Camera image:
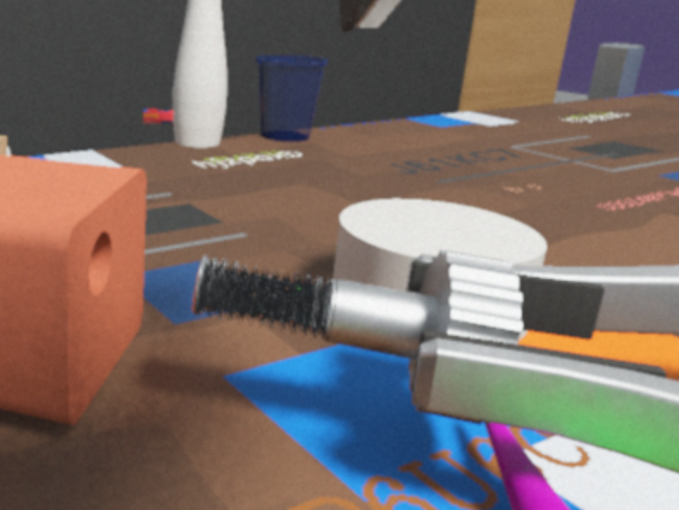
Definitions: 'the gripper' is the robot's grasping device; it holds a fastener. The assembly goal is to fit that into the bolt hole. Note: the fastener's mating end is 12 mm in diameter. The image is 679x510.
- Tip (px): (198, 284)
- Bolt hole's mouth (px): (100, 263)
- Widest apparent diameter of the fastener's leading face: 60 px
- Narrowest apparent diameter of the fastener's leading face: 6 px
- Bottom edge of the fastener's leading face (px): (192, 314)
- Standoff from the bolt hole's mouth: 18.2 mm
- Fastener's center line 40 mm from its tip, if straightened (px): (425, 318)
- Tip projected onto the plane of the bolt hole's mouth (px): (108, 270)
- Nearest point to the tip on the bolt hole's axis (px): (193, 277)

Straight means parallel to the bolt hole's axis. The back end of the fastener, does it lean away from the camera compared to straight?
Yes

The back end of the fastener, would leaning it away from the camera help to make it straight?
No

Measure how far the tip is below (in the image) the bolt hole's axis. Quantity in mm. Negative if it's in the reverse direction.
+1.2

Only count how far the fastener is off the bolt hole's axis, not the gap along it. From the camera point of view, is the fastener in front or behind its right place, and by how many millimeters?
Behind, 5.5 mm

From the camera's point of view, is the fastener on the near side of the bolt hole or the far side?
The far side.

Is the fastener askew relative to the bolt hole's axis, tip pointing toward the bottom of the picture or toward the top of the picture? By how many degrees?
Up, 2 degrees

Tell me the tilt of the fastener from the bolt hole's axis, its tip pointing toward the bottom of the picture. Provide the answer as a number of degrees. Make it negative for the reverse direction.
-2
